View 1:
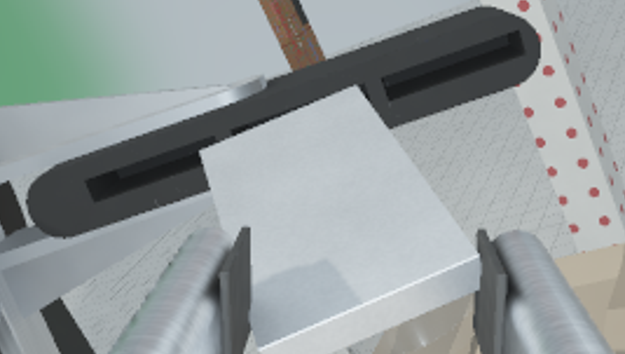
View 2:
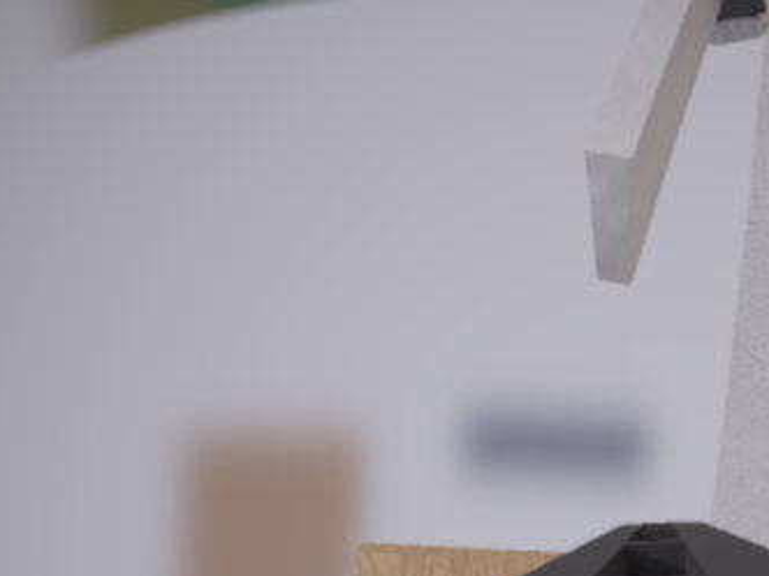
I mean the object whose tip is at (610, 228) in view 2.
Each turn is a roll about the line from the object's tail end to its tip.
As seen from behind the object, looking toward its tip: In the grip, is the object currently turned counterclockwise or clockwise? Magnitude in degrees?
19° counterclockwise
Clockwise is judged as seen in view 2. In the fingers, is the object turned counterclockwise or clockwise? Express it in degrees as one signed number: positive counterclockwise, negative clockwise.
-19
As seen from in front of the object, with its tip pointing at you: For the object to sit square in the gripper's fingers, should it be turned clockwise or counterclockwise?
Counterclockwise
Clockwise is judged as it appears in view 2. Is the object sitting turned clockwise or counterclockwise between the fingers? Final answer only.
Clockwise
